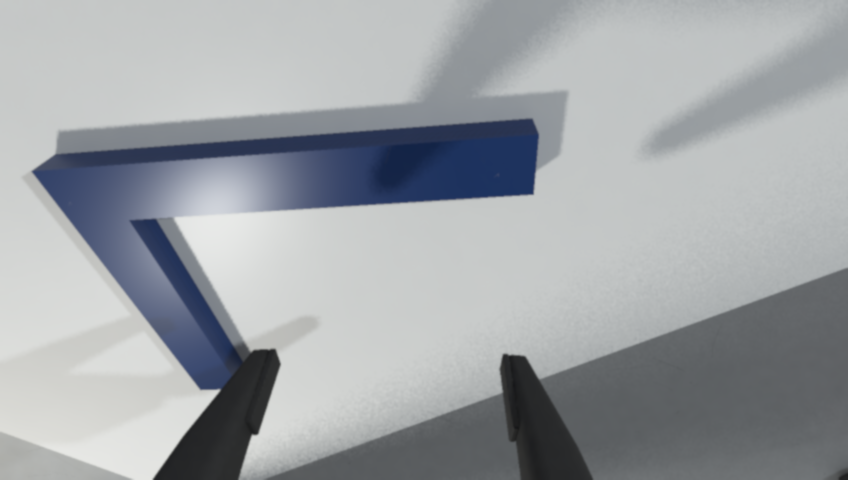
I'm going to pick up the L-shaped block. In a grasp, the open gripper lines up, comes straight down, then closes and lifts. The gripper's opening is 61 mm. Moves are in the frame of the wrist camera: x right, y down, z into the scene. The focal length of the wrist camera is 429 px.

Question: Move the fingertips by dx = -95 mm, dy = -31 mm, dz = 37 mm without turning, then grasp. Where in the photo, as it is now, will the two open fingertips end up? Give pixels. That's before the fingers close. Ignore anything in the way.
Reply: (51, 242) and (219, 245)

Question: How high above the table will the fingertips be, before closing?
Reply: 5 mm

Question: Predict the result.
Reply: It's held firmly, and lifts cleanly.

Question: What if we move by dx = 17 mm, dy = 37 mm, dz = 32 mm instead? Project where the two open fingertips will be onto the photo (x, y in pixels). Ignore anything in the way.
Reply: (357, 437) and (532, 442)

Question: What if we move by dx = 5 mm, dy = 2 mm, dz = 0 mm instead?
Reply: (297, 363) and (519, 368)
